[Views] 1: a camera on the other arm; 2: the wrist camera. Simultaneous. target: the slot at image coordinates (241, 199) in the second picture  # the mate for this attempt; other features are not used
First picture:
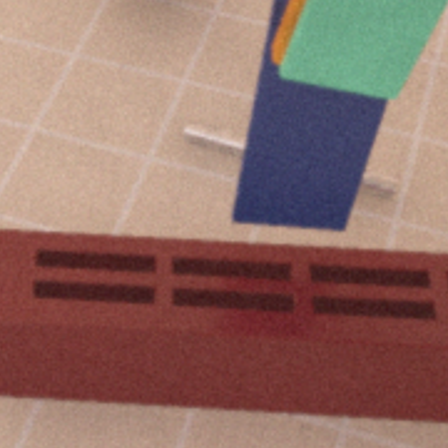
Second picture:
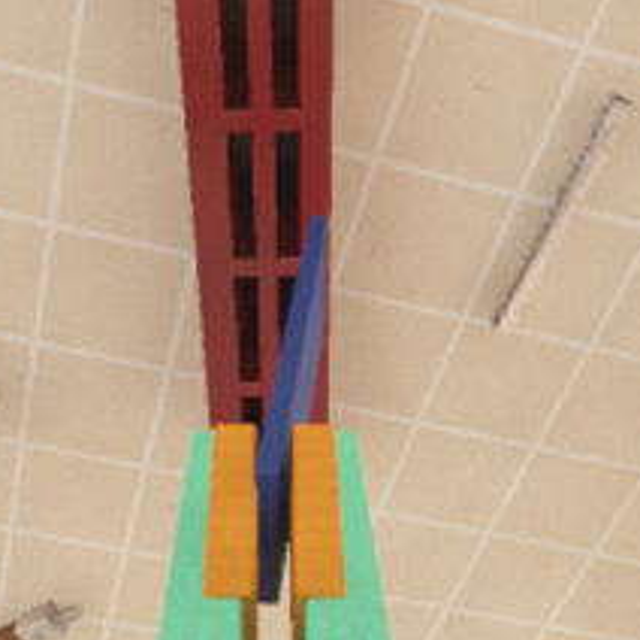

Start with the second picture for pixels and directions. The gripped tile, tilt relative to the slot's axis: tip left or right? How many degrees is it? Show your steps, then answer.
Tip at (317, 274)
50 mm back along its center line: (286, 440)
If it were straight, that would be at (330, 439)
The difference has a component of 43.5 px left
At about 6.59 px/mm, that's 43.5 / 6.59 = 6.6 mm
Its rear end leans asin(6.6 / 50) = 8° that way, so its tip points right
Answer: Right, 8 deg

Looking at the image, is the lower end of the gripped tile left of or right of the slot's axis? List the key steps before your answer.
Tip at (317, 274), slot at (241, 199)
Gap along the axis ≈ 10.6 mm
Pushed straight in, it lands at (315, 248)
Its miss has a component of 73.3 px right
Scale that way ≈ 4.92 px/mm
Offset = 73.3 / 4.92 = 14.9 mm
Answer: Right

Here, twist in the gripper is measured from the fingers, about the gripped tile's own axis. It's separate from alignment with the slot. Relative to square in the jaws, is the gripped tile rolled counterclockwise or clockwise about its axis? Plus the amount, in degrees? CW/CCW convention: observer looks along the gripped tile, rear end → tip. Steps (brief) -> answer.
Across its tip, its midline runs from (309, 274) to (325, 275)
Square in the fingers, that would run from (309, 274) to (325, 275)
So it's rolled about 0°
Answer: 0 deg

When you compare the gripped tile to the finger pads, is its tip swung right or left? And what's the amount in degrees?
Right, 8 deg

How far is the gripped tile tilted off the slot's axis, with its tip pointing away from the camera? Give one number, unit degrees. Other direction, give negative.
-1

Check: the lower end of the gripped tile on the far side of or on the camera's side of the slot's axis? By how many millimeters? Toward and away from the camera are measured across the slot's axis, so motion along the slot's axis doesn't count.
Far side, 11.3 mm

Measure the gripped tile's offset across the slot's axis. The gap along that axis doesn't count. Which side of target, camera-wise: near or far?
Far.
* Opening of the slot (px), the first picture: (233, 299)
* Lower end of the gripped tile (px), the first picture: (287, 222)
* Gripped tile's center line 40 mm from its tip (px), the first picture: (317, 109)
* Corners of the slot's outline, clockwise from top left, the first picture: (173, 287), (294, 293), (295, 311), (172, 304)
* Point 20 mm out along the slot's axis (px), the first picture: (243, 240)
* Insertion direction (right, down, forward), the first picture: [-0.01, 0.67, 0.74]
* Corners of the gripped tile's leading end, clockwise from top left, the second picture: (311, 215), (327, 216), (323, 329), (308, 328)
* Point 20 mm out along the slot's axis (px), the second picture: (238, 246)
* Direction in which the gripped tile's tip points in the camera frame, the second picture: [0.13, -0.57, 0.81]
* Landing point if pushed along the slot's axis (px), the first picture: (281, 252)

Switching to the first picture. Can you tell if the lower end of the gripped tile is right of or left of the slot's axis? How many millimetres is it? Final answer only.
Right, 8.8 mm
